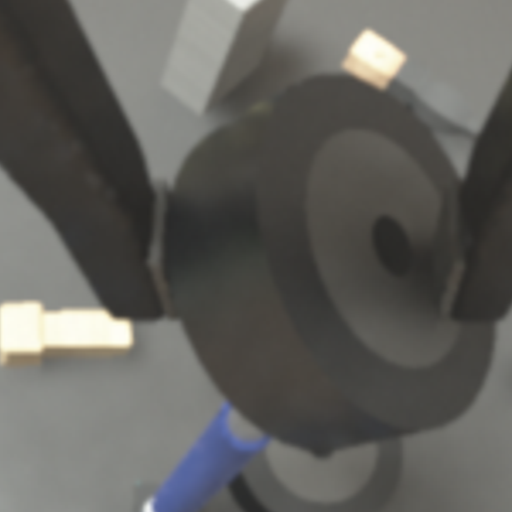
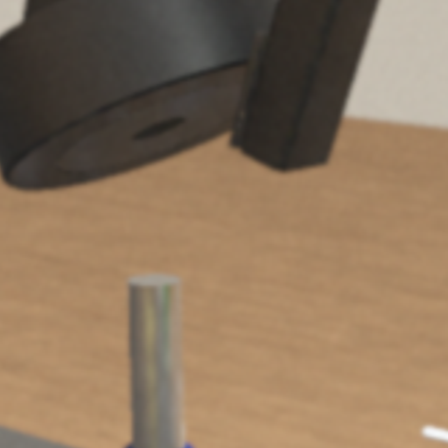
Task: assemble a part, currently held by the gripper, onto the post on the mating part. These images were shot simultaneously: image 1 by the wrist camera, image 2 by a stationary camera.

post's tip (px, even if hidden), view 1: (289, 376)
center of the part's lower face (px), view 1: (297, 281)
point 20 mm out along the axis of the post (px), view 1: (324, 336)
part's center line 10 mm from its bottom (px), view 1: (344, 263)
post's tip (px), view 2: (153, 280)
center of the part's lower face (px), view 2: (158, 128)
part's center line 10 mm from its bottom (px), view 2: (137, 73)
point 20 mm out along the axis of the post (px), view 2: (151, 164)
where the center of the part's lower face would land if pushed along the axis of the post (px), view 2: (162, 290)
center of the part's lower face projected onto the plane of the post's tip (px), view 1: (252, 343)
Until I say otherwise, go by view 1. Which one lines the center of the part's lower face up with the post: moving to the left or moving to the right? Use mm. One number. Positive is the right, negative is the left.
7
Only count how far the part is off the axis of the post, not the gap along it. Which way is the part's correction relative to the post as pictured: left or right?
Right
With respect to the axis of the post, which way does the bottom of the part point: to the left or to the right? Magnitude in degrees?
28° left
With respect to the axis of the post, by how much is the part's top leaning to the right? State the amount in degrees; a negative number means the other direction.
28
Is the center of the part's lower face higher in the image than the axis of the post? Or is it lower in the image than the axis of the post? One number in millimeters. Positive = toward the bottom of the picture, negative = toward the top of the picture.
-6
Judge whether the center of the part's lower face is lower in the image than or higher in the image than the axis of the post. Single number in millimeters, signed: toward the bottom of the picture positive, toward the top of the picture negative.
-6
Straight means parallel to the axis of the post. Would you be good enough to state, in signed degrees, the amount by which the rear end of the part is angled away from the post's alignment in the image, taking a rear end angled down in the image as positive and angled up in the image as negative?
+2°
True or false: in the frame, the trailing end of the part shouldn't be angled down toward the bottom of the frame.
True
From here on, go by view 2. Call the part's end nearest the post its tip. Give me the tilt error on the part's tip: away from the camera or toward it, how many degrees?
Toward the camera, 21°
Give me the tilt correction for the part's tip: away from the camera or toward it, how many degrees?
Away from the camera, 21°
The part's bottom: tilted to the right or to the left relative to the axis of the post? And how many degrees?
19° right
